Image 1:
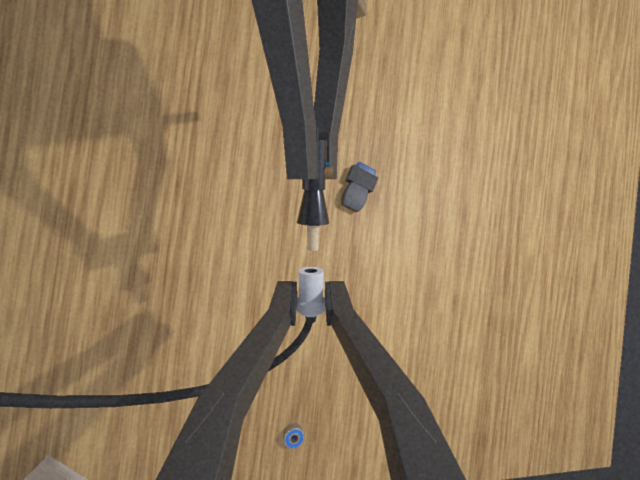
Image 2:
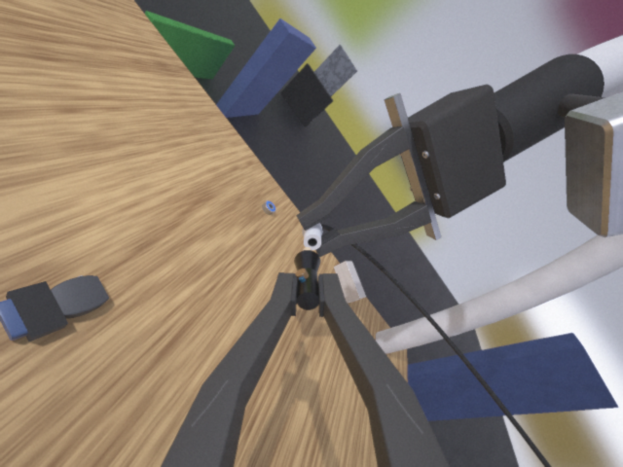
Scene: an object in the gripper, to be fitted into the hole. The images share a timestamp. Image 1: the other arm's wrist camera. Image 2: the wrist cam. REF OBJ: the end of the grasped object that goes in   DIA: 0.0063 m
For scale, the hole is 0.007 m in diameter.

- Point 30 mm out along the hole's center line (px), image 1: (310, 214)

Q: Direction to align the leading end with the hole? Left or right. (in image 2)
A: Right
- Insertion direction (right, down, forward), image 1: [0.00, 0.97, 0.26]
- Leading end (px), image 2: (307, 250)
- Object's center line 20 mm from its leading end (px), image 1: (313, 212)

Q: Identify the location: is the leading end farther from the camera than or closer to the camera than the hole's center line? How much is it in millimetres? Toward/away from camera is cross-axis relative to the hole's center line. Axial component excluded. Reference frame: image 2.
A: 1.0 mm farther

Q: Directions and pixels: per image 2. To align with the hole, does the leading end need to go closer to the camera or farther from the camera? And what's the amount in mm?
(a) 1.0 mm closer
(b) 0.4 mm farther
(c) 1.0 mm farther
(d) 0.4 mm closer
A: a
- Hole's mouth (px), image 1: (310, 270)
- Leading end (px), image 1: (312, 249)
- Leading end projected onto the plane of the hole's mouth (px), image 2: (307, 243)

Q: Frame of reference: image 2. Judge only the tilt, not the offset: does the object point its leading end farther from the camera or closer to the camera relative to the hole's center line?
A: Farther

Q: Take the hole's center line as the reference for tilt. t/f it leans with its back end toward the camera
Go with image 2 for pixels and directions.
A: true
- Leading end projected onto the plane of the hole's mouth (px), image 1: (312, 268)
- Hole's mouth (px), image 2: (312, 242)
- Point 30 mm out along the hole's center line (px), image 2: (312, 264)

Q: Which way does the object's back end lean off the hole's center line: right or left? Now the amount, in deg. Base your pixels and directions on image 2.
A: 1° right
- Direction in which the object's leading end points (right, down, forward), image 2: [0.01, -0.45, 0.89]
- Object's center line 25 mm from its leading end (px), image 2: (307, 270)

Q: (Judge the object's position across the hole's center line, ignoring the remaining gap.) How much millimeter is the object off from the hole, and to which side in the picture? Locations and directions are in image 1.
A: 0.8 mm to the right

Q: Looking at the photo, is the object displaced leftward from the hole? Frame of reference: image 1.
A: No
